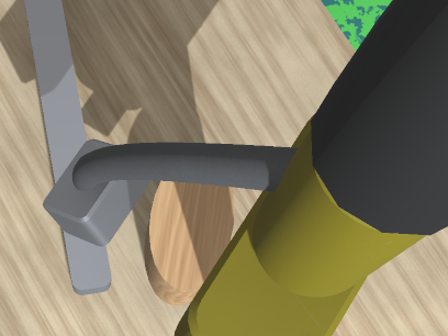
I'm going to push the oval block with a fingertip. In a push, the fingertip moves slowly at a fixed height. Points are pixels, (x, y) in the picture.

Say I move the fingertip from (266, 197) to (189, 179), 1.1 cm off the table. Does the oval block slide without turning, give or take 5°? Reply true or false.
false
